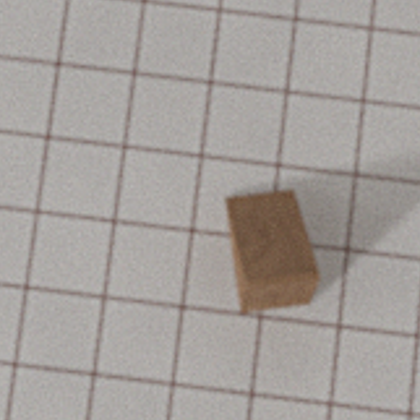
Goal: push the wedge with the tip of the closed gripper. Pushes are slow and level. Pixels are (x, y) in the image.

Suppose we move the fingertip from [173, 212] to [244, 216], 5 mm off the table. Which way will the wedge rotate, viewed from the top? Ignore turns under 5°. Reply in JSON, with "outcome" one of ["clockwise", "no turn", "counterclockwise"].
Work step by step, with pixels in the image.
In the image, it goes mostly right.
The center of mass is at [272, 258]. Projected to the push's height, it's at [270, 264].
The push's line passes above the center of mass.
Pushing right, above the center of mass, turns it clockwise.
Answer: {"outcome": "clockwise"}
